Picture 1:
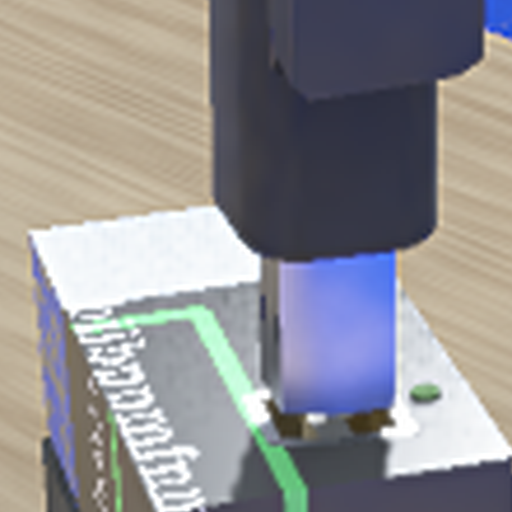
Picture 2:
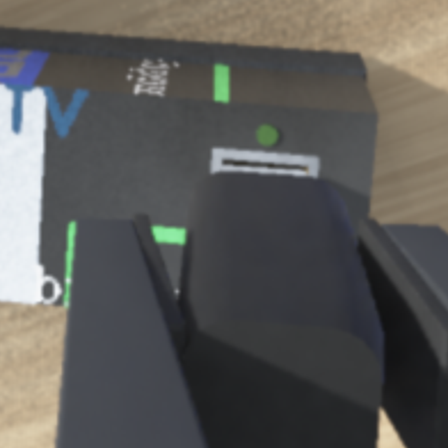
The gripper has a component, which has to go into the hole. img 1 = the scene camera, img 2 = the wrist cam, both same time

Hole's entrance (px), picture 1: (327, 410)
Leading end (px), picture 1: (325, 392)
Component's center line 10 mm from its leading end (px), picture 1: (324, 248)
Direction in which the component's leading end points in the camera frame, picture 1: [-0.02, 0.92, 0.39]
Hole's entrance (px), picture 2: (262, 199)
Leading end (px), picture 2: (261, 204)
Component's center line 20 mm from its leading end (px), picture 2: (266, 267)
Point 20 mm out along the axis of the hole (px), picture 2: (268, 271)
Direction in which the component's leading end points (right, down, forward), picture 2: [0.18, -0.12, 0.98]
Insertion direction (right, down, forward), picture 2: [0.18, -0.16, 0.97]
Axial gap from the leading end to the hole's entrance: 1.3 mm
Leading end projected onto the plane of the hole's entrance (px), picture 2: (261, 199)
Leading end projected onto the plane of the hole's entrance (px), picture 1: (326, 410)
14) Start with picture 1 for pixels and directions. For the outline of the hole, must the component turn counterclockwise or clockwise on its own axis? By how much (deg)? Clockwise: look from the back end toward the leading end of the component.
Clockwise, 1.3°
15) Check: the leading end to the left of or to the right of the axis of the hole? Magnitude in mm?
Left, 0.1 mm
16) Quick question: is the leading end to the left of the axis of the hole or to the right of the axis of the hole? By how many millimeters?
Left, 0.1 mm
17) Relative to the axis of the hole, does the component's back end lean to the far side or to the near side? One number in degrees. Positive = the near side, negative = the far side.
-0.8
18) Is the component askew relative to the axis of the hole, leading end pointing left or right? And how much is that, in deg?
Left, 2.4°
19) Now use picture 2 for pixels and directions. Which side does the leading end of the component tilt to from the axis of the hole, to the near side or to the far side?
Far side
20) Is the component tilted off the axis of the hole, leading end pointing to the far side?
Yes
